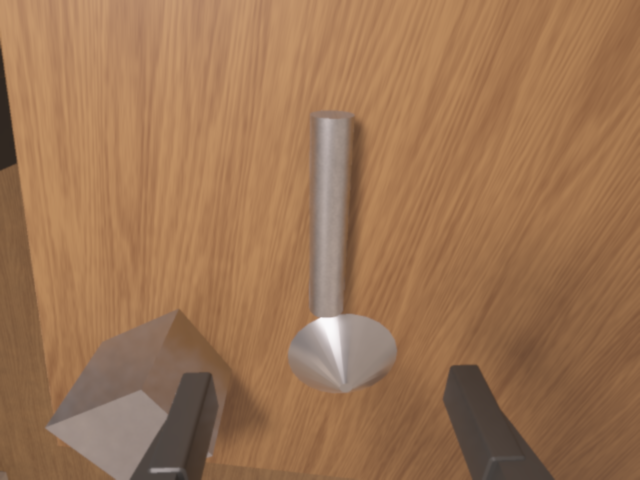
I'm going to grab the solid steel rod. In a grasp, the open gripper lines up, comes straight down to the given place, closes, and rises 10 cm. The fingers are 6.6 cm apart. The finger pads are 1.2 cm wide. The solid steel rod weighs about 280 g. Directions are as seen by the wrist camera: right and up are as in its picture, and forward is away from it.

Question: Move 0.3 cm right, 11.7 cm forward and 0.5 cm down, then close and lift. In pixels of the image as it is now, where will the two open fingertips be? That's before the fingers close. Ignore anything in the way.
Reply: (276, 319) and (385, 316)

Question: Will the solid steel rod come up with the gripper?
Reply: No

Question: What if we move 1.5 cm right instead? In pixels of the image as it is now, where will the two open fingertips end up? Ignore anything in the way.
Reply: (270, 389) and (498, 382)

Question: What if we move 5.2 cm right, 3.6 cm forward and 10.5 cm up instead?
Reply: (378, 77) and (548, 75)

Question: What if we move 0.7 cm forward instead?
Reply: (222, 380) and (437, 374)

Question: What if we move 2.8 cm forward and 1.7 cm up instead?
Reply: (237, 310) and (419, 305)

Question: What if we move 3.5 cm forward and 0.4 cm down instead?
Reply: (241, 362) and (414, 357)

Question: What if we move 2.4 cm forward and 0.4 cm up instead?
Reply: (234, 350) and (422, 345)

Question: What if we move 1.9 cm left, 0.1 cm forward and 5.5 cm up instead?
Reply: (152, 195) and (380, 191)
